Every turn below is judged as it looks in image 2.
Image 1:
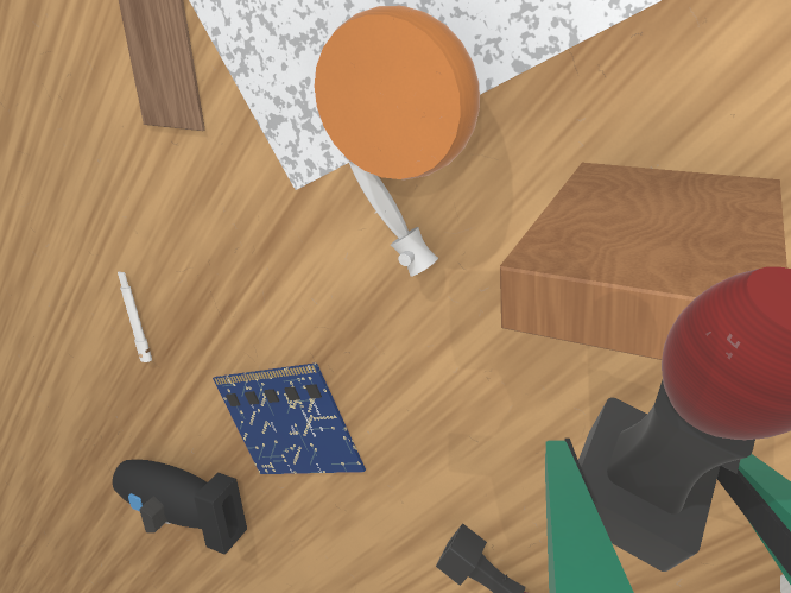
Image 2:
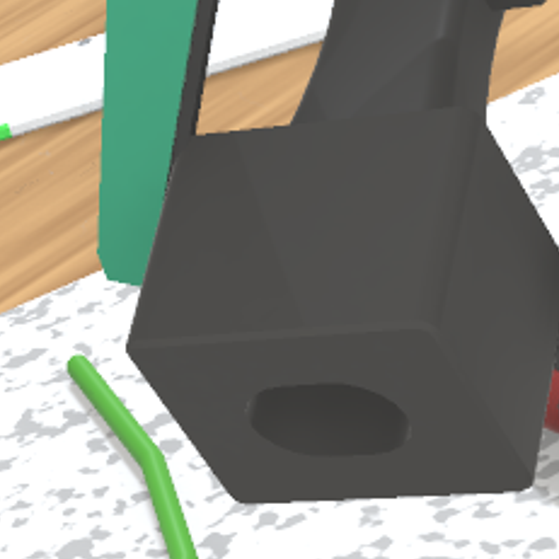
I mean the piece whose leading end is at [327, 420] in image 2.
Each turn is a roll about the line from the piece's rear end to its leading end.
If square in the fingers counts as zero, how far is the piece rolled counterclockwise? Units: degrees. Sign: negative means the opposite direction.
28

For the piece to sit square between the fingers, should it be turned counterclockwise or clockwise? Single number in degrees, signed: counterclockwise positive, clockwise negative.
-28
